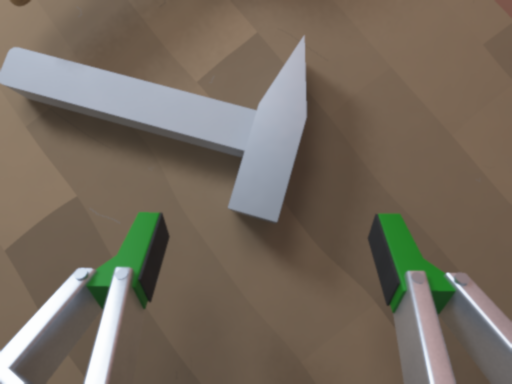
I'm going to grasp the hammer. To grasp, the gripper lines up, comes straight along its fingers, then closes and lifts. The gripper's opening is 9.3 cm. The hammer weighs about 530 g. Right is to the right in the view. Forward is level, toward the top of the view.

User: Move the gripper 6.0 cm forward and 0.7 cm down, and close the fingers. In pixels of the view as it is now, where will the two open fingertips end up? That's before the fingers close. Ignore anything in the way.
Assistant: (174, 106) and (360, 105)

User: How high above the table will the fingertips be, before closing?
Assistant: 4.4 cm

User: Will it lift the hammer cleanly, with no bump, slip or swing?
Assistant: No
